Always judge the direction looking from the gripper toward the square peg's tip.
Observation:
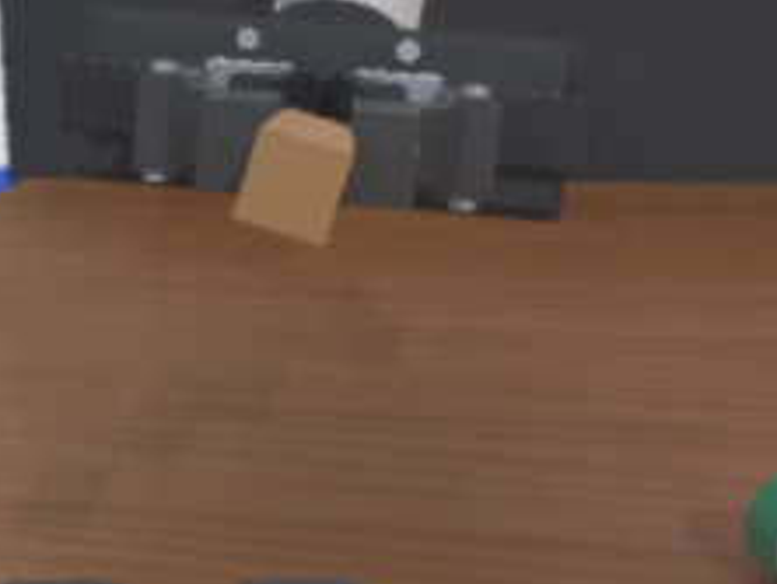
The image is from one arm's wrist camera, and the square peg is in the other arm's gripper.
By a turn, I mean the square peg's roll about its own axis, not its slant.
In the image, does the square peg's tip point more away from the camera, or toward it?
toward
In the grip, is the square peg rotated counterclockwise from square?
yes
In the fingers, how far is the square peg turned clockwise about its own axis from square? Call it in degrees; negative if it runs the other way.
-12
